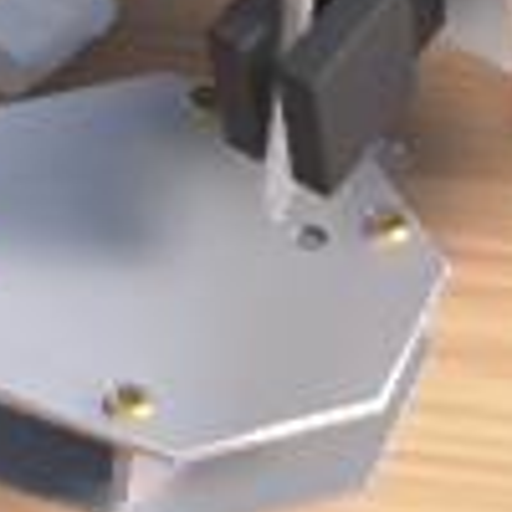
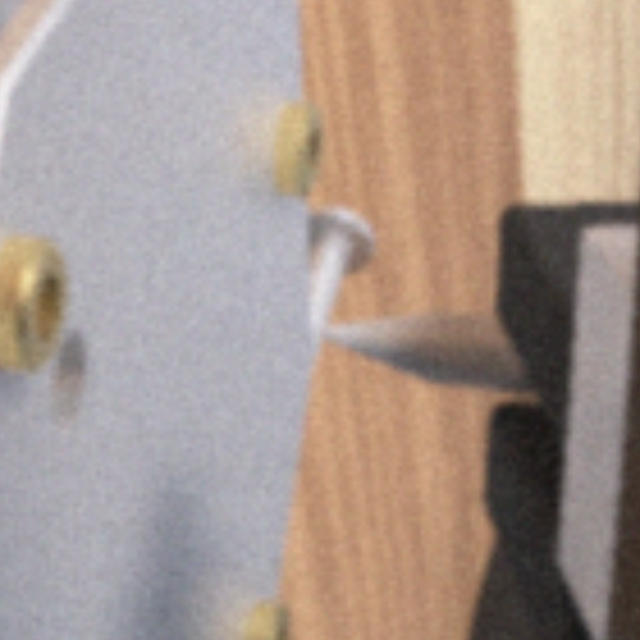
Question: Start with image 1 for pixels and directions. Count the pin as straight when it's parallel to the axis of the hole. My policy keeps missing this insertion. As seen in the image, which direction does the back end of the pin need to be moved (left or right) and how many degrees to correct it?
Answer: Right, 2 degrees

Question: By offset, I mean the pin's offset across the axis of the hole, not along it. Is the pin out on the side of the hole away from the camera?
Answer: No

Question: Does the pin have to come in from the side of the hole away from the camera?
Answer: No

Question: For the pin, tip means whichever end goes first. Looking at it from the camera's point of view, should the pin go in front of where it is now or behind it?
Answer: behind

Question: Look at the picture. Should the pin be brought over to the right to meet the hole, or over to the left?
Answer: right

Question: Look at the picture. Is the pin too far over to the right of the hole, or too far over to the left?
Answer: left

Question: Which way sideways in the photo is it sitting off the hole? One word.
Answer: left
